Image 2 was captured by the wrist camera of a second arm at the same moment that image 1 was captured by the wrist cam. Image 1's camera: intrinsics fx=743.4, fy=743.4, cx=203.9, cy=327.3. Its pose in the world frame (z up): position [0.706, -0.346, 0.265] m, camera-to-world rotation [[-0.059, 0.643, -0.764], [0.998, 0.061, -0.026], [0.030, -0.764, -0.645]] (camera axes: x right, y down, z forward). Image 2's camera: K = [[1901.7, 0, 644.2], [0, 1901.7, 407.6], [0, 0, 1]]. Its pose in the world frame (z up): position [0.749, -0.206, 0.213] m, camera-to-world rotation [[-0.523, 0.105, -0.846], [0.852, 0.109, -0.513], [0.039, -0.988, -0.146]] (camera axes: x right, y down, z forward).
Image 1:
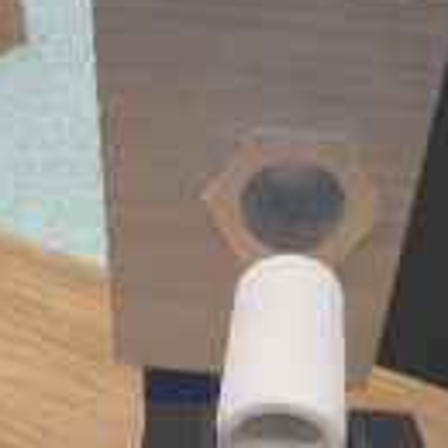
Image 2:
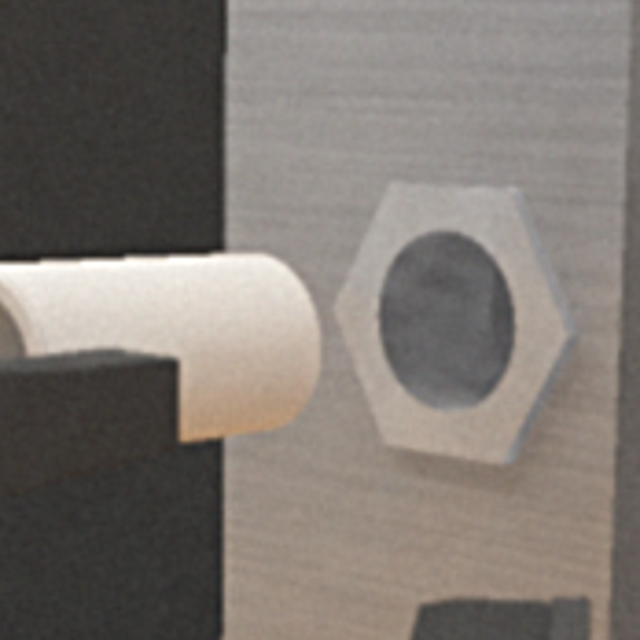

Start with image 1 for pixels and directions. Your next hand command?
It's lined up and straight, so push it straight in.
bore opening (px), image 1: [292, 208]
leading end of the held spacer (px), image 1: [288, 299]
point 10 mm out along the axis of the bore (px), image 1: [290, 236]
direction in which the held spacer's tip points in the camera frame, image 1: [0.13, -0.64, 0.76]
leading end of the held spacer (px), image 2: [257, 342]
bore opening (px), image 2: [444, 321]
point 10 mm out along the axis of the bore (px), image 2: [382, 327]
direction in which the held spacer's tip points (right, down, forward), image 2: [0.58, -0.10, 0.81]
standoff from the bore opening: 0.0283 m
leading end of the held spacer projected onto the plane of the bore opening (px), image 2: [448, 324]
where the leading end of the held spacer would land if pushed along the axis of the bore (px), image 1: [294, 209]
